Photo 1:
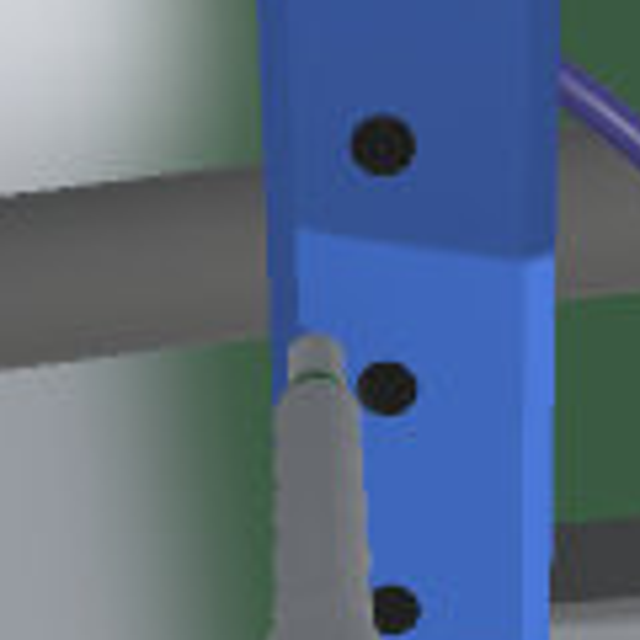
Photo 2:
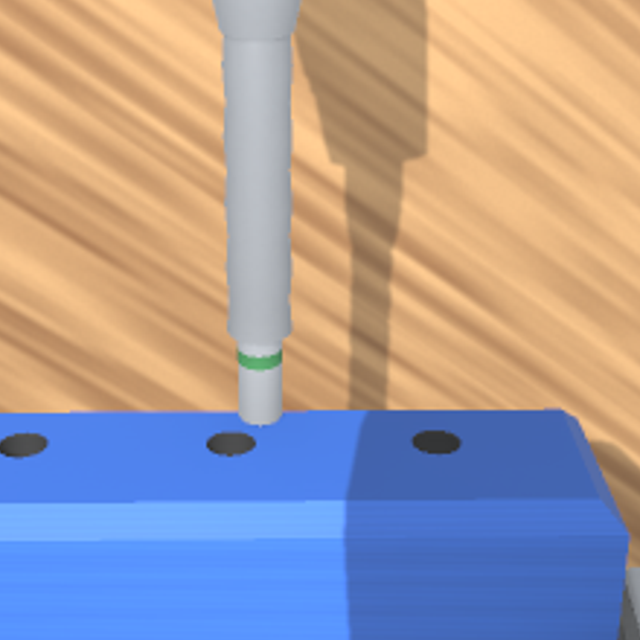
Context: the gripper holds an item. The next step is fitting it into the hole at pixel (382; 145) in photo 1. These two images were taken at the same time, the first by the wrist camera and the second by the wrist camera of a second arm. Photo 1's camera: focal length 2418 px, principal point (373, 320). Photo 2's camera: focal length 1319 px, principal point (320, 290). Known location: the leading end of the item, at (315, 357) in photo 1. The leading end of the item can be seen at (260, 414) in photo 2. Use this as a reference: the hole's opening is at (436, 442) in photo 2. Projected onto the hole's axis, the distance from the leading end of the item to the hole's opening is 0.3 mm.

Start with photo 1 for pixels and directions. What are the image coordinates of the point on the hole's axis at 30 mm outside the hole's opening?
(375, 322)
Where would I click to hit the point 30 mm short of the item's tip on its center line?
(321, 562)
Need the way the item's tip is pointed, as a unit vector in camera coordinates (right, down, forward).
[-0.04, -0.43, 0.90]
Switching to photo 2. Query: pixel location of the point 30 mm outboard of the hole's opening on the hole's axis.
(451, 147)
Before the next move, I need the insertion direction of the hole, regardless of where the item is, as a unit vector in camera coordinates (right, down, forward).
[-0.01, 0.92, 0.39]
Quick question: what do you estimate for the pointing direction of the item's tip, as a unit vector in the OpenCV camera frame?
[-0.01, 0.90, 0.44]
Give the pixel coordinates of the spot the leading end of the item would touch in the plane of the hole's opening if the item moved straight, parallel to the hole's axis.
(260, 416)
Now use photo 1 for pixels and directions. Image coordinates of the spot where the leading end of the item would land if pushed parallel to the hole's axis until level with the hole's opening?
(315, 356)
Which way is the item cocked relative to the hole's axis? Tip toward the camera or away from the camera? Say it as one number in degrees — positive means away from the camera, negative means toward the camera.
0
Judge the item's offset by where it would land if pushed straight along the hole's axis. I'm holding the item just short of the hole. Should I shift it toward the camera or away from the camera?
I should shift it toward the camera.
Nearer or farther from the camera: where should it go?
nearer
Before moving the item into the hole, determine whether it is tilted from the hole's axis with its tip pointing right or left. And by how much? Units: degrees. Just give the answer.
Left, 3°
